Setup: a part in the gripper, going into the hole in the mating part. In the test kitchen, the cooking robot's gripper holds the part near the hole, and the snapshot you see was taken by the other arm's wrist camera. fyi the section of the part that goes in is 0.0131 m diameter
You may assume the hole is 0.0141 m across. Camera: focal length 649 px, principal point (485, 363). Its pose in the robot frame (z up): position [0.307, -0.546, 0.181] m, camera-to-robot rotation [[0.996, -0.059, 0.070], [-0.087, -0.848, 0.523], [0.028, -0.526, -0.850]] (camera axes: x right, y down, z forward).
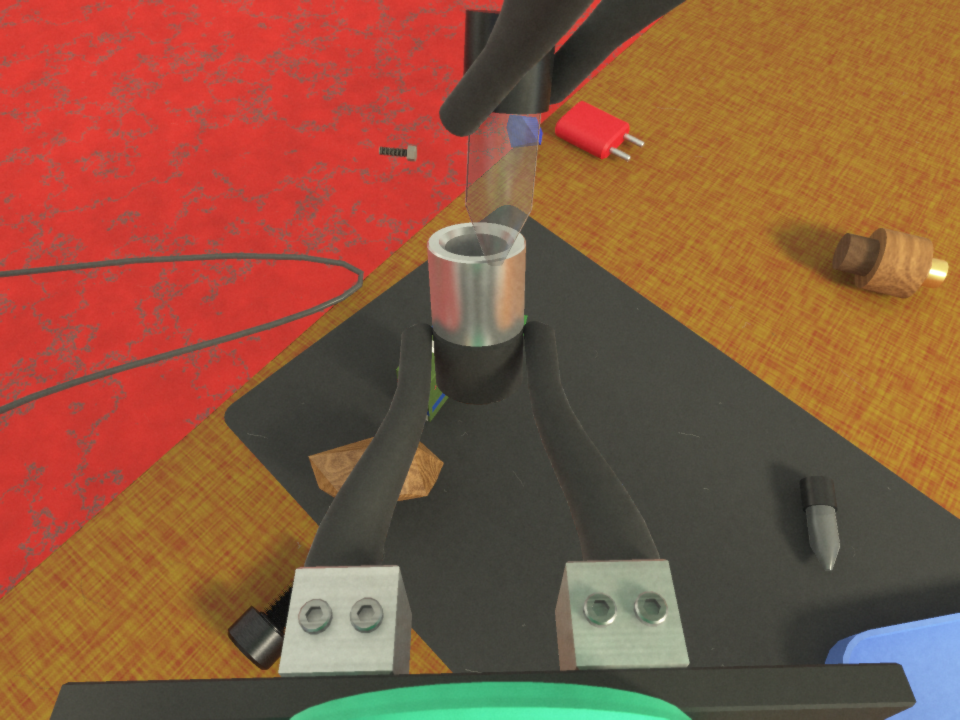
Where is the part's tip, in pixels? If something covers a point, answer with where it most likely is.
(494, 263)
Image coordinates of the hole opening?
(476, 240)
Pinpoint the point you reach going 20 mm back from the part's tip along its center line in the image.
(501, 163)
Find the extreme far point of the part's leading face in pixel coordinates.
(494, 260)
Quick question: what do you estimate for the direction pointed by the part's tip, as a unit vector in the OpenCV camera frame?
[-0.06, 0.86, 0.50]
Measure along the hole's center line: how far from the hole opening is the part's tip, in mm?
0.7 mm
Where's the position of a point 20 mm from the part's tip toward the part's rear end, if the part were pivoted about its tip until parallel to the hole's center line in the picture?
(494, 165)
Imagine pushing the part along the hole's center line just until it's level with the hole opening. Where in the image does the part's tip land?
(494, 266)
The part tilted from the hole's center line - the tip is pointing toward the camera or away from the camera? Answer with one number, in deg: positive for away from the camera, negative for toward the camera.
-4
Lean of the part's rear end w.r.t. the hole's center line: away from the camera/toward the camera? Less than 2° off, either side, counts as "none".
Away
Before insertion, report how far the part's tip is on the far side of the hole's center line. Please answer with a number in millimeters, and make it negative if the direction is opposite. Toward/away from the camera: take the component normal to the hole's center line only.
-13.2
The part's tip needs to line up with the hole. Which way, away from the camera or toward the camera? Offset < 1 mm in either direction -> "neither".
Away
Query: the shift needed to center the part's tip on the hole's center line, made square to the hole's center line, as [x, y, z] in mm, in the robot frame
[-2.7, 12.2, -5.5]
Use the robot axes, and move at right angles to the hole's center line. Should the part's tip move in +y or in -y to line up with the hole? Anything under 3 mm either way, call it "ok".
+y
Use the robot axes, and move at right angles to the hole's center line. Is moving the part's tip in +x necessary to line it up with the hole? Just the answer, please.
No
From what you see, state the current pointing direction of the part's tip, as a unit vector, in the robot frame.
[-0.07, -0.47, -0.88]
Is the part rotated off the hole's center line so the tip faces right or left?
Left
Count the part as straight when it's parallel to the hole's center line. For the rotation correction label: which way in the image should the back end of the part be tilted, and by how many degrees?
Left, 4°
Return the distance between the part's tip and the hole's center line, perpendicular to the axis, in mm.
13.7
